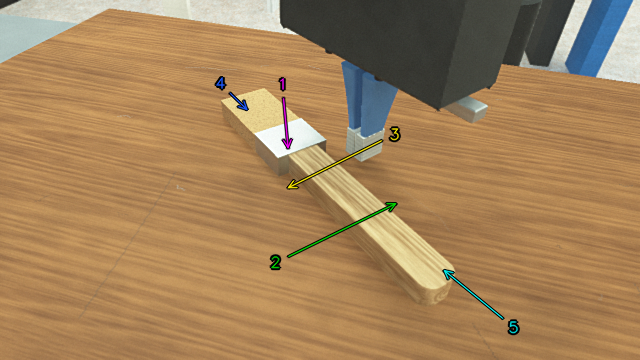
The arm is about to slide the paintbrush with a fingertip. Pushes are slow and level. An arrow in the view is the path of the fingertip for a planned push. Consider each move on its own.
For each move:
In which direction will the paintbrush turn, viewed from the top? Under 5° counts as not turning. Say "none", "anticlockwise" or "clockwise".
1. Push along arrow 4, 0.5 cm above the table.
none
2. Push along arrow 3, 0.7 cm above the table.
clockwise
